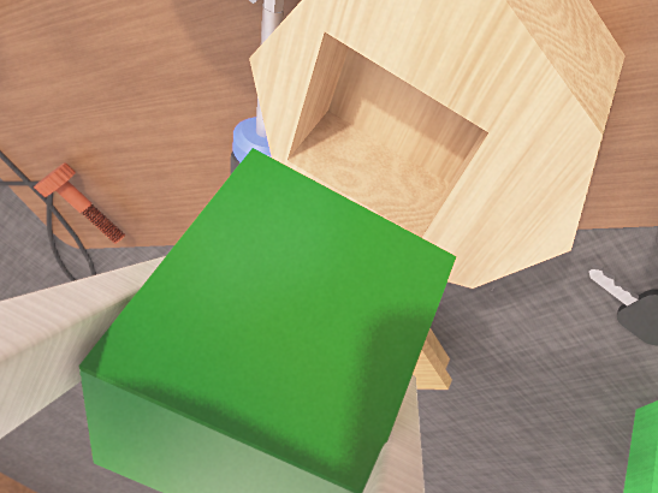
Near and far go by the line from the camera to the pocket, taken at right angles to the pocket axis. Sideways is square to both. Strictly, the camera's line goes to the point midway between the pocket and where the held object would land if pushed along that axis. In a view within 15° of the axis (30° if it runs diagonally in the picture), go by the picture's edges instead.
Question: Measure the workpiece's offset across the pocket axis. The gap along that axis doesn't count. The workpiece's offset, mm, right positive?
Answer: 6 mm
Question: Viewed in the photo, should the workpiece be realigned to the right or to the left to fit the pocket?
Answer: Left
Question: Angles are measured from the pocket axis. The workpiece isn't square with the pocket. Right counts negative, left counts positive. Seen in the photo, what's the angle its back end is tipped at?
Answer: -2.6°
